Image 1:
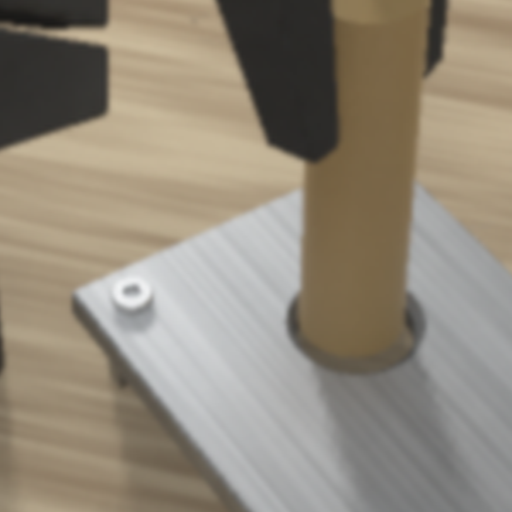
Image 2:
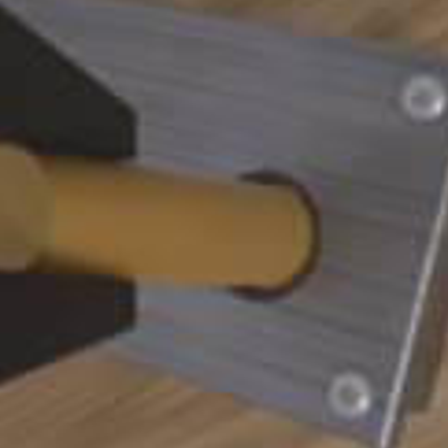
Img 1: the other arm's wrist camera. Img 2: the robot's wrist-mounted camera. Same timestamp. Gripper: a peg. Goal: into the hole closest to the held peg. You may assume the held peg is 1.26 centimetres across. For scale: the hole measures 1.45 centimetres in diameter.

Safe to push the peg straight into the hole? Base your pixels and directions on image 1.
Yes. It's lined up and straight, so guide it straight in.
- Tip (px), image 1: (351, 318)
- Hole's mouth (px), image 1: (355, 322)
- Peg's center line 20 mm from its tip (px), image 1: (357, 199)
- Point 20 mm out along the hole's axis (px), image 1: (362, 203)
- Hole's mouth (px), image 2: (261, 235)
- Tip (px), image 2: (266, 236)
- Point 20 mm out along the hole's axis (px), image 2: (173, 227)
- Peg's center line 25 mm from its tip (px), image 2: (153, 225)
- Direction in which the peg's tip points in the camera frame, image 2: [0.56, 0.01, 0.83]
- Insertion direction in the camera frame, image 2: [0.56, 0.01, 0.83]
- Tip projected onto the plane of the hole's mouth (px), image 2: (266, 236)
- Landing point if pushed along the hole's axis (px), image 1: (351, 318)
